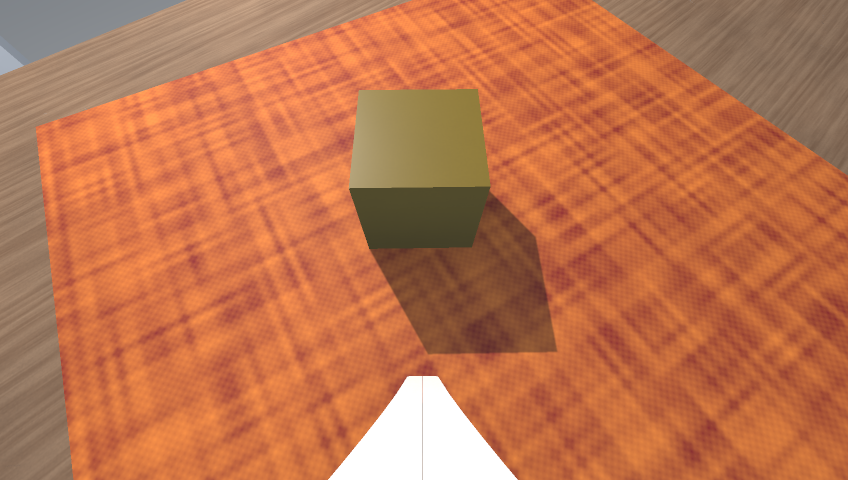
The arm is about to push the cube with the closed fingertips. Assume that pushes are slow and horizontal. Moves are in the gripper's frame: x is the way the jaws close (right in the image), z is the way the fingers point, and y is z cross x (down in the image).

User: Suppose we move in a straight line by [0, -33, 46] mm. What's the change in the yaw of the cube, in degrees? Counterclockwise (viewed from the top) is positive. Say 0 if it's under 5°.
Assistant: 0
